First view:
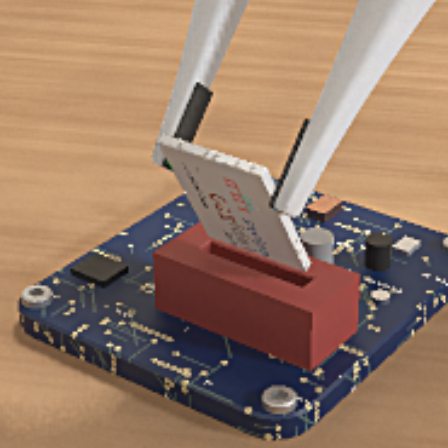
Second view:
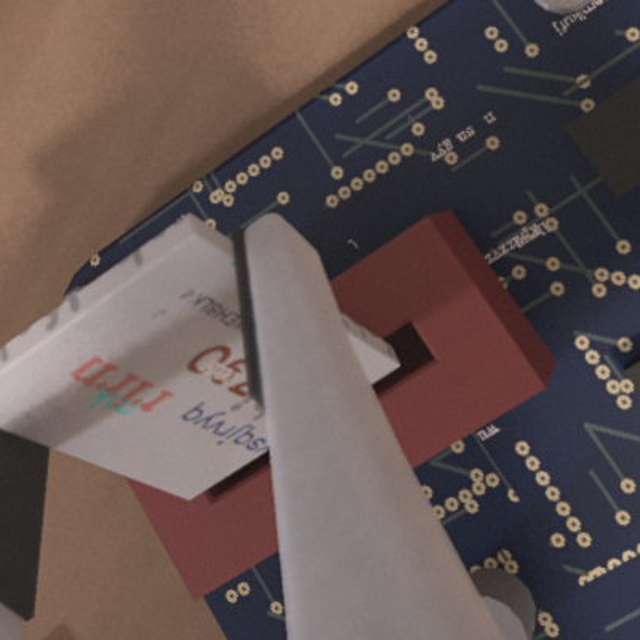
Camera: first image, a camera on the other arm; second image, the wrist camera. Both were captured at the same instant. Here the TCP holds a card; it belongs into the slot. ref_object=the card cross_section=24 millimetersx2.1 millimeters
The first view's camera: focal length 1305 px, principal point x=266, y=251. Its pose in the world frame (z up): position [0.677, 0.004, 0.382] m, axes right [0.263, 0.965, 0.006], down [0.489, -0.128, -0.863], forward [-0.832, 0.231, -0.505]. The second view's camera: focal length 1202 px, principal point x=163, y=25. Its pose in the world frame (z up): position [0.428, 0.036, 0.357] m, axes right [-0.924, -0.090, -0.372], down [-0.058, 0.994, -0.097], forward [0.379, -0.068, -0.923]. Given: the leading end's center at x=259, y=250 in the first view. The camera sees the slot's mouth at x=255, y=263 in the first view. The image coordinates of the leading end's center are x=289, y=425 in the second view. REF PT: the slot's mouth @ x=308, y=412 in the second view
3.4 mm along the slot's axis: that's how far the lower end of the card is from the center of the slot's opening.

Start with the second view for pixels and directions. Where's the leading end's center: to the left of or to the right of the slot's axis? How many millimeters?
0.9 mm left

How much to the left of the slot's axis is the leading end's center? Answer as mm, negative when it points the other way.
0.9

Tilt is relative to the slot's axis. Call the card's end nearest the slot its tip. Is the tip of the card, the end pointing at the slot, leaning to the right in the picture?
Yes

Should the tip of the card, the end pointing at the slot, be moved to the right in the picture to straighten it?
No

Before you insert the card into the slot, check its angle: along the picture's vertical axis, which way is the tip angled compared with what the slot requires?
Down

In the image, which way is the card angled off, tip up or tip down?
Tip down

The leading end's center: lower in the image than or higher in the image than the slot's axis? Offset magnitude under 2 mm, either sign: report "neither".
neither

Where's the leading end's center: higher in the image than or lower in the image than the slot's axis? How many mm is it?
0.5 mm lower

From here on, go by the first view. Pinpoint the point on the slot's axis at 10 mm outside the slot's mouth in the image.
x=255, y=220

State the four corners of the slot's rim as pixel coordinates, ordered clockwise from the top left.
x=199, y=248, x=210, y=240, x=313, y=278, x=302, y=286

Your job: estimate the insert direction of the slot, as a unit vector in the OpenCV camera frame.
[-0.01, 0.86, 0.50]

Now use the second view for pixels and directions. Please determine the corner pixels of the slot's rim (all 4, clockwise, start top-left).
x=190, y=462, x=409, y=321, x=434, y=359, x=212, y=500

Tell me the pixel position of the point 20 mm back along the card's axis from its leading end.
x=161, y=360

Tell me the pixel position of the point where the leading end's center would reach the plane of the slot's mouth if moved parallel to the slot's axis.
x=299, y=417

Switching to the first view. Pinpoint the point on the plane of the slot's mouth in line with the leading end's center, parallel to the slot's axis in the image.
x=259, y=264

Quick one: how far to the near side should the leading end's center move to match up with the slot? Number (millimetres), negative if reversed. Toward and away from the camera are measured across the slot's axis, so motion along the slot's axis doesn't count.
-0.7

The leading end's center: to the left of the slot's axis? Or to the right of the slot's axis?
Right
